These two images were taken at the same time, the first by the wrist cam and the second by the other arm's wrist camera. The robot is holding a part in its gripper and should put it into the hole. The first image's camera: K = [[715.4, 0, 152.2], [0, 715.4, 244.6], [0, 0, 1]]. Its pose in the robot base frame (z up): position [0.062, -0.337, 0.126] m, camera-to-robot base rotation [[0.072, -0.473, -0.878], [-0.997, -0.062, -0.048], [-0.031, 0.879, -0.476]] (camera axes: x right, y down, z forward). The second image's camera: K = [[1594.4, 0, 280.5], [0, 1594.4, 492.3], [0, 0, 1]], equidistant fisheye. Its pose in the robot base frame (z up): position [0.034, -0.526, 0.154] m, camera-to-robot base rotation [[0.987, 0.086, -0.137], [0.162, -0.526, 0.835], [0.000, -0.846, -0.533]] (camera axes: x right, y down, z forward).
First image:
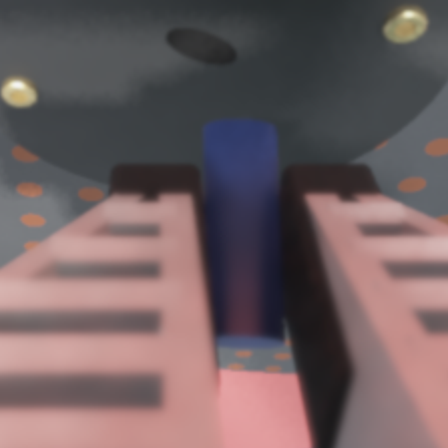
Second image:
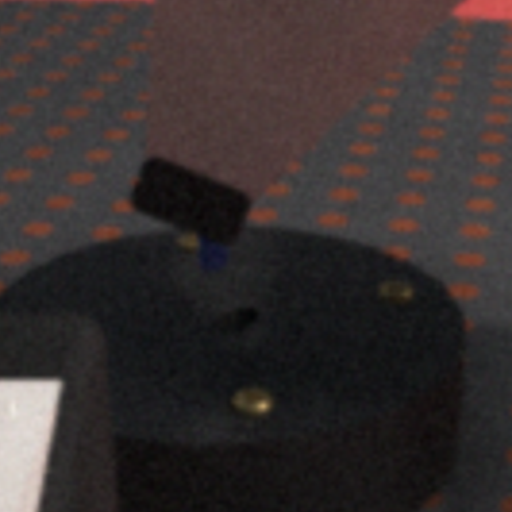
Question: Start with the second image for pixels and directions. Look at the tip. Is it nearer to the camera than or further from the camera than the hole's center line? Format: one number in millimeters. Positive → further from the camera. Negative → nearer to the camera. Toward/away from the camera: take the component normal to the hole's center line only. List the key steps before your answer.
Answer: The second image: tip at (213, 258), hole at (233, 321)
The first image: tip at (240, 128), hole at (201, 46)
Let g be the gap along the axis, d the offset away from the second image's camera, and s the offset to the right in the second image
s ≈ -2.3 mm
In the second image it looks 7.8 mm out along the axis: 0.9 g + 0.44 d = 7.8
In the first image it looks 4.4 mm across the axis (right is positive): -1.0 d - 0.07 s = 4.4
Solving: g = 10.7 mm, d = -4.2 mm
So: -4.2
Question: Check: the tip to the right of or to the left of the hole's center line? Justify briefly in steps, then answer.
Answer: Tip at (213, 258), hole at (233, 321)
Gap along the axis ≈ 10.7 mm
Pushed straight in, it lands at (215, 336)
Its miss has a component of 18.4 px to the left
Scale that way ≈ 7.87 px/mm
Offset = 18.4 / 7.87 = 2.3 mm
So: Left
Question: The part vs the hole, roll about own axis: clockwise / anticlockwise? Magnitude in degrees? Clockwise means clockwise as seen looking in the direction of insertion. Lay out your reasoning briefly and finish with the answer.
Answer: Across its tip, its midline runs from (199, 258) to (228, 258)
Matched to the hole, that would run from (201, 256) to (226, 261)
So it's rolled about 26° anticlockwise
So: 26° anticlockwise
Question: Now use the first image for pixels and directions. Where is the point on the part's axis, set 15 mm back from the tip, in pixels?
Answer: (242, 246)
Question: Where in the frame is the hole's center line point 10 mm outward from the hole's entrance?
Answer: (202, 113)
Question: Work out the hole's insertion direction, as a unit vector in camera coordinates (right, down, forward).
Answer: [0.03, -0.88, 0.48]
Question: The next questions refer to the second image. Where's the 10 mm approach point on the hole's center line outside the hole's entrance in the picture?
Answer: (232, 249)
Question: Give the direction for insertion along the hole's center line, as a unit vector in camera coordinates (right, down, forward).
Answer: [0.00, 0.85, 0.53]
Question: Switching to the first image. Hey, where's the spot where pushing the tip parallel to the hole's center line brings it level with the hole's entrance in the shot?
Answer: (237, 58)
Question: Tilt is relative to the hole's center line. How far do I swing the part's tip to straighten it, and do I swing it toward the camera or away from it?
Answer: 2°, away from the camera
